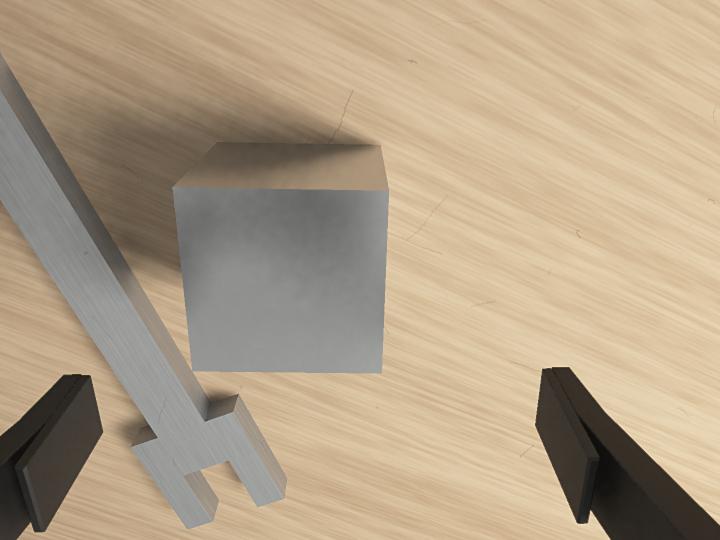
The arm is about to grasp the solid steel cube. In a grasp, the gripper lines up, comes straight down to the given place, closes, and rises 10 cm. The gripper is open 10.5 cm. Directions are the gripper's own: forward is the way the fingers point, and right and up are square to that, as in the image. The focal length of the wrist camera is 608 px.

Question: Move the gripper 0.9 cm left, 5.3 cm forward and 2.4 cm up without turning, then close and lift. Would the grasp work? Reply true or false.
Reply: true

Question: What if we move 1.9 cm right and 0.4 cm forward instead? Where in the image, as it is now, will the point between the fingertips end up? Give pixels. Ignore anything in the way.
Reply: (395, 389)

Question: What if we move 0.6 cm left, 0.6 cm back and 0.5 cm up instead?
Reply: (290, 396)
